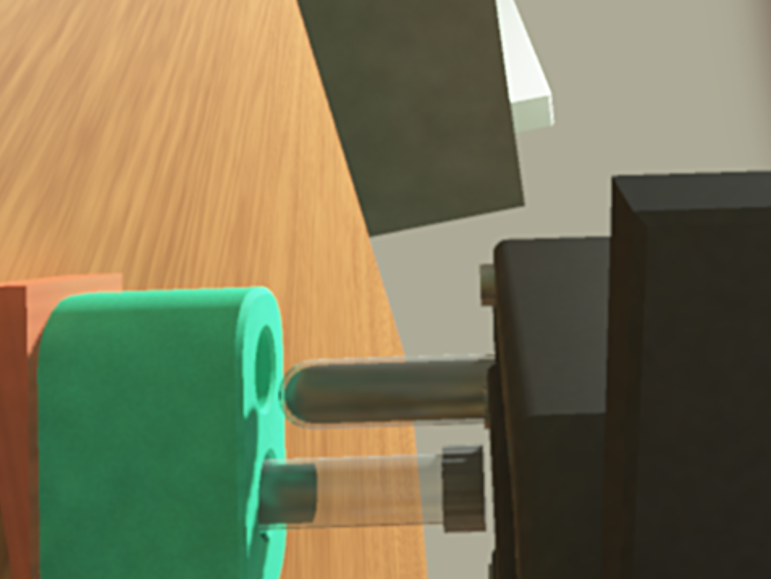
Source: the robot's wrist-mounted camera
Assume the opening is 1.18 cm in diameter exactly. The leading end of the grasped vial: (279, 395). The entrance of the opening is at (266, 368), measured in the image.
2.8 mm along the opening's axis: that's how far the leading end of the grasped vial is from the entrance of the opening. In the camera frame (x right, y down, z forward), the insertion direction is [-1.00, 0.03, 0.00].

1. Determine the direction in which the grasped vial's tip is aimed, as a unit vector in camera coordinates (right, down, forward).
[-1.00, 0.03, 0.00]

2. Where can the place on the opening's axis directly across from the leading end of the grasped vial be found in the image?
(284, 368)

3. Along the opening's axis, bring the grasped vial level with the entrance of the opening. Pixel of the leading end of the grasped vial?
(260, 395)

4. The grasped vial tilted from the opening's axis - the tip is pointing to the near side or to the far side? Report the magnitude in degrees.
0 degrees

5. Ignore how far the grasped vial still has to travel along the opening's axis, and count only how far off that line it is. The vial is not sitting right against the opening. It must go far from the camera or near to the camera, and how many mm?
Far from the camera, by 2.9 mm.

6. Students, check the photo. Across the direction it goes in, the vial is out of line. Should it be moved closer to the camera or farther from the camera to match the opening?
Farther
